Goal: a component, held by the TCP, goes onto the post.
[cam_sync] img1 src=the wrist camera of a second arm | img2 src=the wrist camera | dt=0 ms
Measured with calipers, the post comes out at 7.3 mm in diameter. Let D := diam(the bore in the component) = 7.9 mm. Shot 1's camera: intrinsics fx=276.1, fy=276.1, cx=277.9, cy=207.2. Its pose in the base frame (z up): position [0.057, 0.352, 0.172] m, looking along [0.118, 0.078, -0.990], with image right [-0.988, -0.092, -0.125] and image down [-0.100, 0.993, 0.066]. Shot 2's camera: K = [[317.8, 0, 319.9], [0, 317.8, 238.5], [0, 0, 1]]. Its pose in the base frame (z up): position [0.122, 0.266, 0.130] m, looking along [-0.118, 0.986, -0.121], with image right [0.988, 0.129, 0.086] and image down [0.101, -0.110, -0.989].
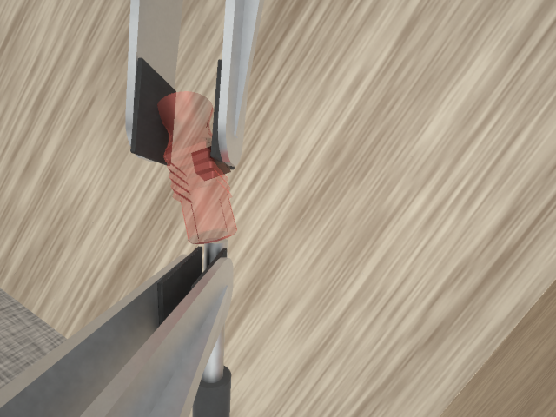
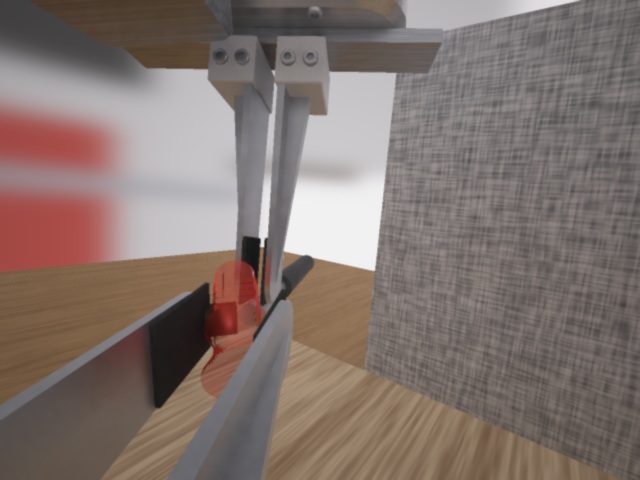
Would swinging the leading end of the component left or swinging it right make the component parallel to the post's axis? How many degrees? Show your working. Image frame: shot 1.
Leading end at [213, 236]
30 mm back along its center line: [192, 141]
If it were straight, that would be at [216, 120]
The difference has a component of 26.4 px left
At about 3.77 px/mm, that's 26.4 / 3.77 = 7.0 mm
Its rear end leans asin(7.0 / 30) = 13° that way, so its leading end points right
Answer: left, 13 degrees

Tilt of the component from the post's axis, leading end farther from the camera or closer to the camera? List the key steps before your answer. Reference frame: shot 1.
If it were straight, the component would be seen about 76° from end-on
It's seen about 105° from end-on
Its rear end leans 105 - 76 = 29° farther from the camera, so its leading end points closer to the camera
Answer: closer

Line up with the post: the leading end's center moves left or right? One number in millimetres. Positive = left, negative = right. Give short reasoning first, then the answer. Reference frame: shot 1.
Leading end at [213, 236], post at [216, 240]
Gap along the axis ≈ 5.1 mm
Pushed straight on, it lands at [213, 254]
Its miss has a component of 2.6 px left
Scale that way ≈ 3.47 px/mm
Offset = 2.6 / 3.47 = 0.7 mm
Answer: -0.7

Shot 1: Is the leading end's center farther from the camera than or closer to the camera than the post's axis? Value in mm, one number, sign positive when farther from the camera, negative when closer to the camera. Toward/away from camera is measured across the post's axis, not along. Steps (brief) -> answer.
Shot 1: leading end at [213, 236], post at [216, 240]
Shot 2: leading end at [234, 276], post at [248, 315]
Let g be the gap along the axis, d the offset away from shot 1's camera, and s the offset to the right in shot 1
s ≈ -0.7 mm
In shot 1 it looks 1.0 mm out along the axis: 0.97 g + 0.26 d = 1.0
In shot 2 it looks -12.9 mm across the axis (down is positive): 0.88 d - 0.47 s = -12.9
Solving: g = 5.1 mm, d = -15.0 mm
Answer: -15.0
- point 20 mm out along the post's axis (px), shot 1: [217, 178]
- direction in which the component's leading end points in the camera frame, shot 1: [0.28, 0.91, -0.30]
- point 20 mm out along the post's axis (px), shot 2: [226, 334]
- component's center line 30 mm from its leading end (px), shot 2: [238, 340]
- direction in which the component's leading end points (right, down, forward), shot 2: [-0.26, -0.45, 0.85]
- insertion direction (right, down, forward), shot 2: [0.10, -0.05, 0.99]
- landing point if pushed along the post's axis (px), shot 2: [239, 273]
